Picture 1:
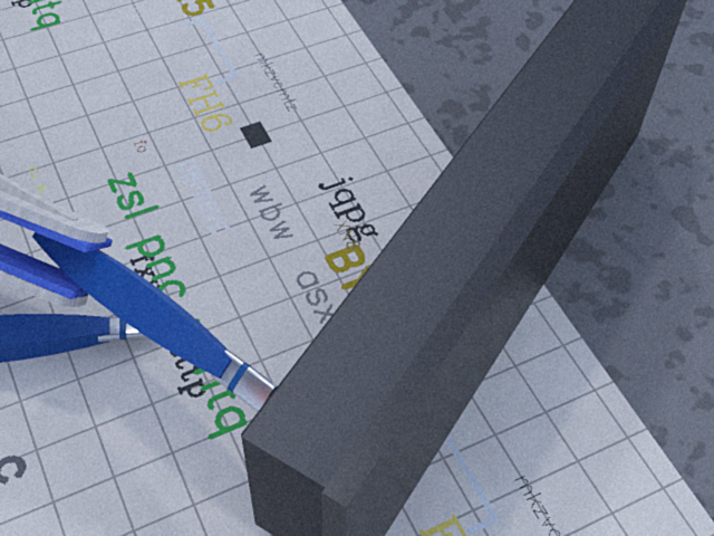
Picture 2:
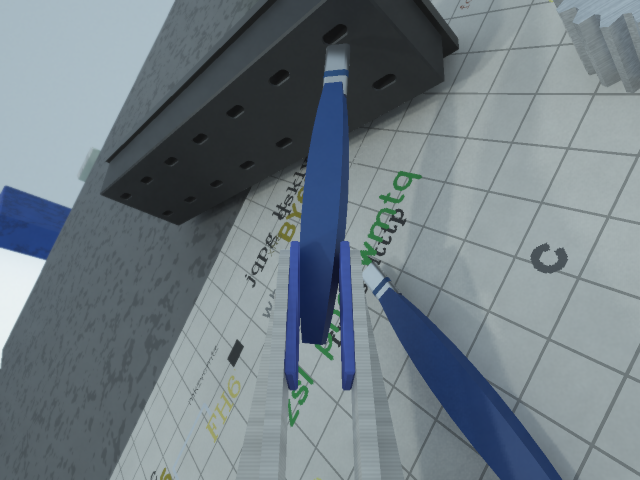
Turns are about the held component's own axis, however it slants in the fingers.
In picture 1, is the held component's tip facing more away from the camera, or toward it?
toward

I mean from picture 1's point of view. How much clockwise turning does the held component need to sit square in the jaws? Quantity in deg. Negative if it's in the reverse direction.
-16

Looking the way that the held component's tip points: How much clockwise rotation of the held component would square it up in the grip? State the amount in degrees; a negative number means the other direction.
16

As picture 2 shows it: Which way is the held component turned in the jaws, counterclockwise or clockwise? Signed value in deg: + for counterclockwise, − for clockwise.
16
